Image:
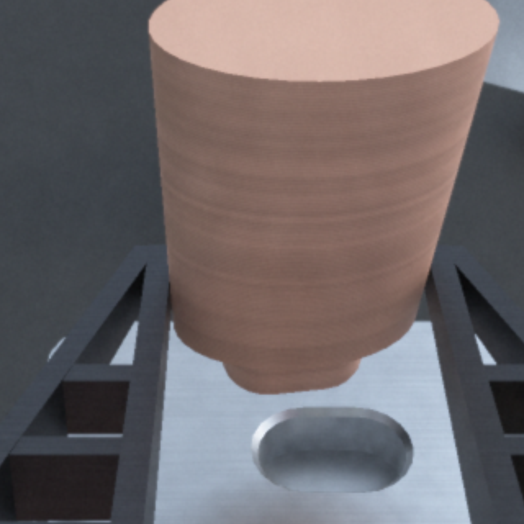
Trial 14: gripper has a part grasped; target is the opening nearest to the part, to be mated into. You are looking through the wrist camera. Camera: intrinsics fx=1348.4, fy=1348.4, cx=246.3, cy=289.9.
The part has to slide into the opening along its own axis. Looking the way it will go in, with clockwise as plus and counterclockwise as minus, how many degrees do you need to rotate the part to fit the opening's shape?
+11°
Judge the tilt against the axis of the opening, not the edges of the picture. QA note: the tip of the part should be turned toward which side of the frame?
Right
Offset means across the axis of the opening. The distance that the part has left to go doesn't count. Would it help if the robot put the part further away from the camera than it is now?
Yes
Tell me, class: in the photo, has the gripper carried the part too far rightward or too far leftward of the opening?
It has carried it too far leftward.
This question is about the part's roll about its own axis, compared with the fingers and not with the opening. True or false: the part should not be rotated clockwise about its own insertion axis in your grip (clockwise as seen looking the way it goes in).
False
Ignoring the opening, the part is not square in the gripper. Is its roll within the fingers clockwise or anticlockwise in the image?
Anticlockwise
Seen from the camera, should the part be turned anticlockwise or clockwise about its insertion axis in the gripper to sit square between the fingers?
Clockwise
